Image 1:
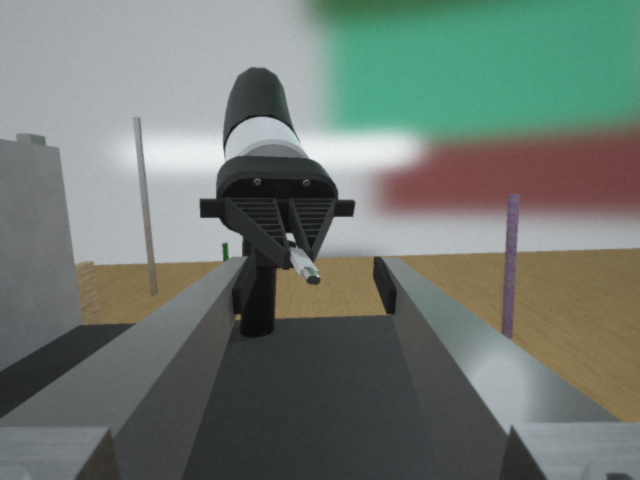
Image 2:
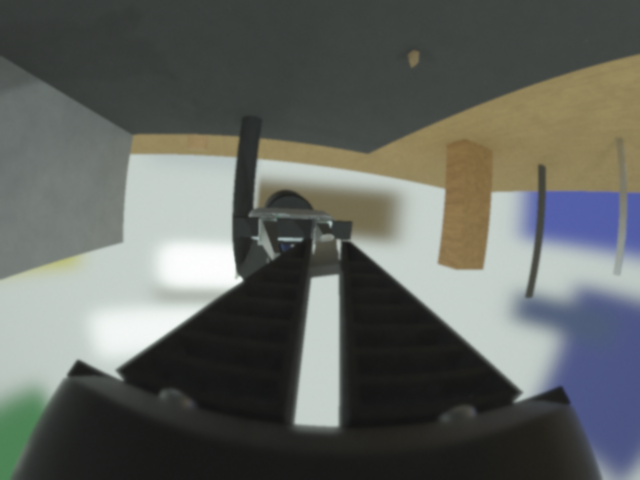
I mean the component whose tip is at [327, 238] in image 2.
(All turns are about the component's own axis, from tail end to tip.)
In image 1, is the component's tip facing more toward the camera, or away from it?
Toward
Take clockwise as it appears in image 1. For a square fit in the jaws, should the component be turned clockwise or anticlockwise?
Anticlockwise
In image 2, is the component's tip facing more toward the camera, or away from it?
Away
